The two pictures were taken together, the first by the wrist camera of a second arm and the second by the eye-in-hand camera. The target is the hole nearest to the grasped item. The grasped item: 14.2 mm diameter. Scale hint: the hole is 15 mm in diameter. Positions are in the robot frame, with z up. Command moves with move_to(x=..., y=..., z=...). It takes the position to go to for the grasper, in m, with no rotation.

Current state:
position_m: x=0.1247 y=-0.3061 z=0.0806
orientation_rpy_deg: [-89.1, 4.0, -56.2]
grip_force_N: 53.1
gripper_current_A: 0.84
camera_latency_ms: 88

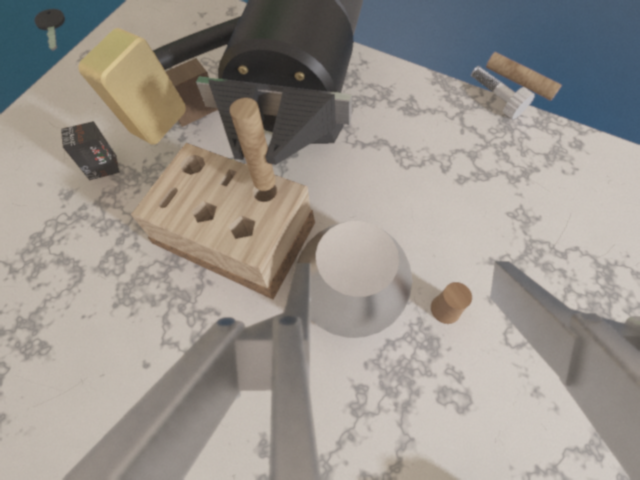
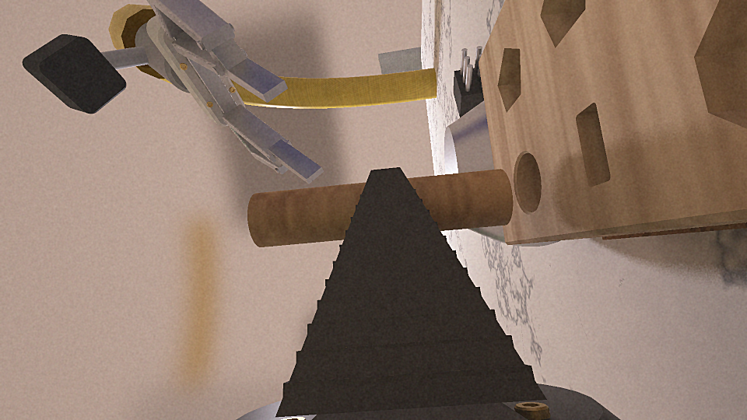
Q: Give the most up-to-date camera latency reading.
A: 88 ms
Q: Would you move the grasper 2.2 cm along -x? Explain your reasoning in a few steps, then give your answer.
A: Now at x=0.1247 y=-0.3061 z=0.0806
Move by x=-0.0220 y=0.0000 z=0.0000
x: 0.1247 - 0.0220 = 0.1027
y: -0.3061 + 0.0000 = -0.3061
z: 0.0806 + 0.0000 = 0.0806
So: move_to(x=0.1027, y=-0.3061, z=0.0806)
